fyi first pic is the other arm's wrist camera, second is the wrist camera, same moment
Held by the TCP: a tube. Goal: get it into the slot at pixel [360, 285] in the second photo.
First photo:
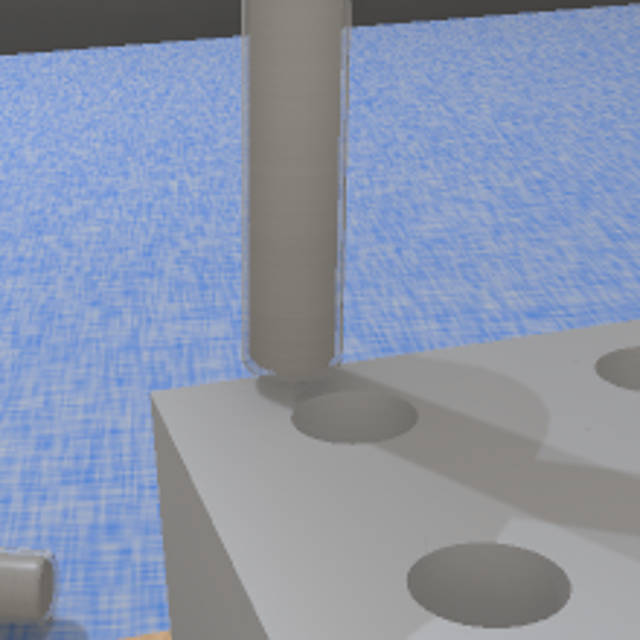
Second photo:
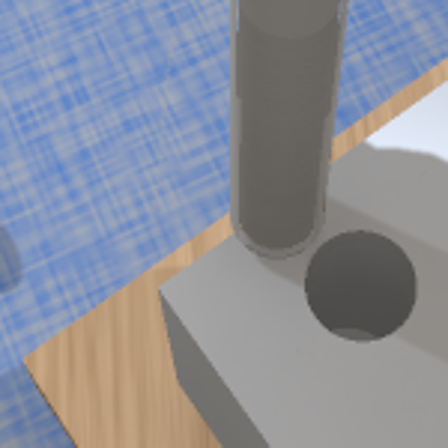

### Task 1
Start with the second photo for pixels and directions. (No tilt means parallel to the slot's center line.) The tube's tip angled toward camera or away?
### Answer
toward
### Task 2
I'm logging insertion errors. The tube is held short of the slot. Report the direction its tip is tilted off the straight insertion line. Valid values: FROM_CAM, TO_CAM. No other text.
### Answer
TO_CAM
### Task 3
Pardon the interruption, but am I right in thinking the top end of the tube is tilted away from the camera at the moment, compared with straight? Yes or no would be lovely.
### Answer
Yes
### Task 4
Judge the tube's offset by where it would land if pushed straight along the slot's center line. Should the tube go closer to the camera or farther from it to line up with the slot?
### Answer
Closer
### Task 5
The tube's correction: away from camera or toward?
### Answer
Toward the camera.
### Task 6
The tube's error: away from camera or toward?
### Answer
Away from the camera.
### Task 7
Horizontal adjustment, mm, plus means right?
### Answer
11.5 mm
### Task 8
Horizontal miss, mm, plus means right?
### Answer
-11.5 mm
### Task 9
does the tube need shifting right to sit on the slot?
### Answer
yes
